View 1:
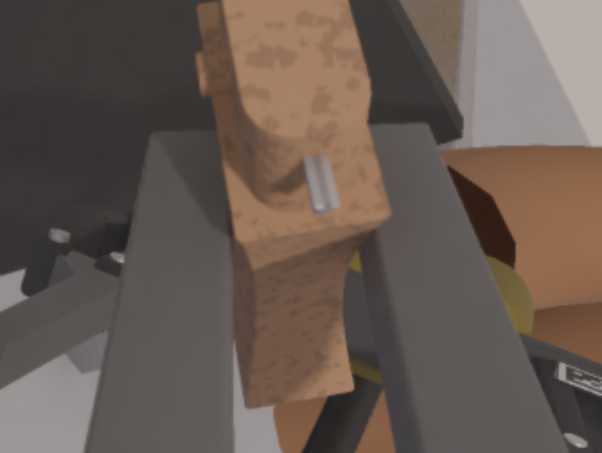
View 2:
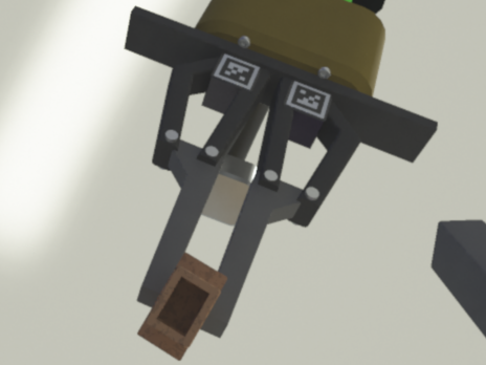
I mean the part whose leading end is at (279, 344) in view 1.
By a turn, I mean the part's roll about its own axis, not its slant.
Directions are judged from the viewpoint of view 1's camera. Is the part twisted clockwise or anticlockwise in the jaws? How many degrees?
8 degrees anticlockwise
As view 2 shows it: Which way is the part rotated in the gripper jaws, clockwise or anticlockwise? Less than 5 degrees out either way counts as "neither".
clockwise
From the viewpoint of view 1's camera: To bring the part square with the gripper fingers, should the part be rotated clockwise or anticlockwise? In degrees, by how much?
8 degrees clockwise
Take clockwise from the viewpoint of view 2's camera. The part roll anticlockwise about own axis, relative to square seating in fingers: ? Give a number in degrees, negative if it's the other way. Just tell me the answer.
-8
